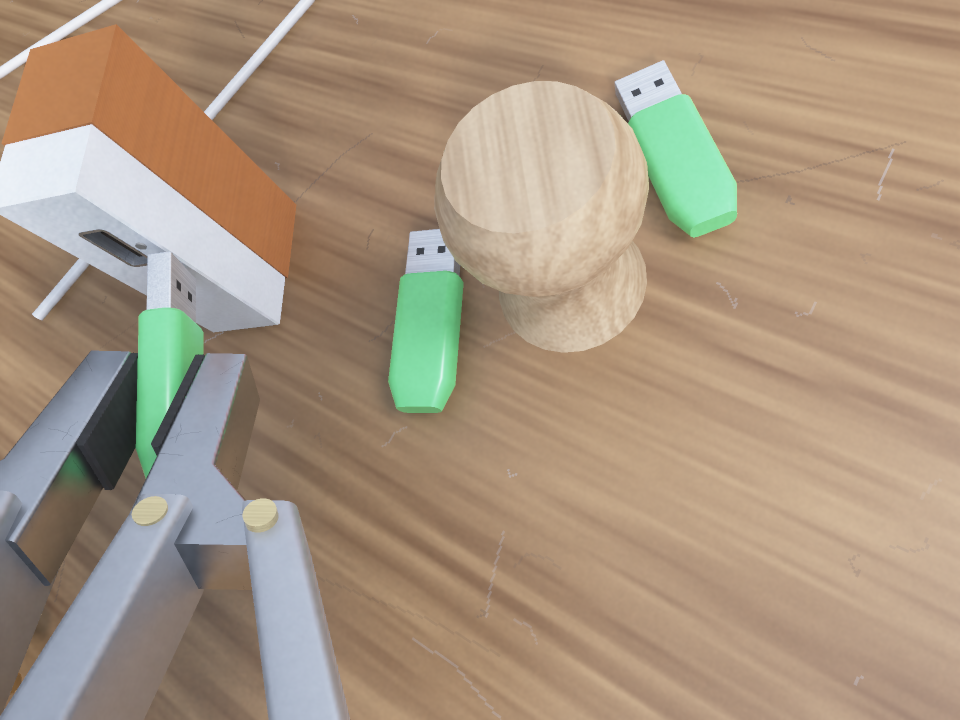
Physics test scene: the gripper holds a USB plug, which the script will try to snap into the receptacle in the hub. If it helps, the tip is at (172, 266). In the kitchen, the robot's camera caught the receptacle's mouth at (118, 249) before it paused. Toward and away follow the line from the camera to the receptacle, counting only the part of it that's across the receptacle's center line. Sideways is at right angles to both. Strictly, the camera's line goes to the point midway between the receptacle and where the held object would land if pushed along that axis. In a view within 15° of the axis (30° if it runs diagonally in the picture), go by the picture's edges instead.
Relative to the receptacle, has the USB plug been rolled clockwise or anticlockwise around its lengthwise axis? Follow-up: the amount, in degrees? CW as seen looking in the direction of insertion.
18° clockwise
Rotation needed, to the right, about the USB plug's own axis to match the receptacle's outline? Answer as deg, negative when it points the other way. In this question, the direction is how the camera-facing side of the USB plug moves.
-18
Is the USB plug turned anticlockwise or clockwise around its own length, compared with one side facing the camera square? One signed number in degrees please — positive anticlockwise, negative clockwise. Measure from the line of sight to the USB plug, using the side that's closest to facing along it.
+23
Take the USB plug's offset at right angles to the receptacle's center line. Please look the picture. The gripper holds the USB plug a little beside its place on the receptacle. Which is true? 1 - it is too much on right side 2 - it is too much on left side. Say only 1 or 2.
1
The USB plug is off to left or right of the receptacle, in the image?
Right
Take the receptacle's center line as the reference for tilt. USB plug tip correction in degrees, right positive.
8
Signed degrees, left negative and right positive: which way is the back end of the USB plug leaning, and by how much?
+8°
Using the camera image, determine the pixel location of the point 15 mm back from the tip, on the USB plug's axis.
(172, 336)
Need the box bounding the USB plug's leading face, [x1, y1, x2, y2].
[146, 250, 196, 280]
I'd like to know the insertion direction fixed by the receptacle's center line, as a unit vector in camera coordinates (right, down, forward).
[0.01, -0.94, 0.33]
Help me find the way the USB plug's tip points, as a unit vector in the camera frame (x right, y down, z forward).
[-0.14, -0.94, 0.30]
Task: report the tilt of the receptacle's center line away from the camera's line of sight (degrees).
65
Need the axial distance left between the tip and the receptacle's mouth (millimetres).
2.4
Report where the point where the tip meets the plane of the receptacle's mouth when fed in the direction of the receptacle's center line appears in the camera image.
(174, 255)
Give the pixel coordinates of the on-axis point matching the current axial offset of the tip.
(116, 259)
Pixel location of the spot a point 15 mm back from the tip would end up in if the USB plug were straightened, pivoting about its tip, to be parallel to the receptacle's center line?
(159, 336)
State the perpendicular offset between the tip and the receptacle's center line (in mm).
10.1
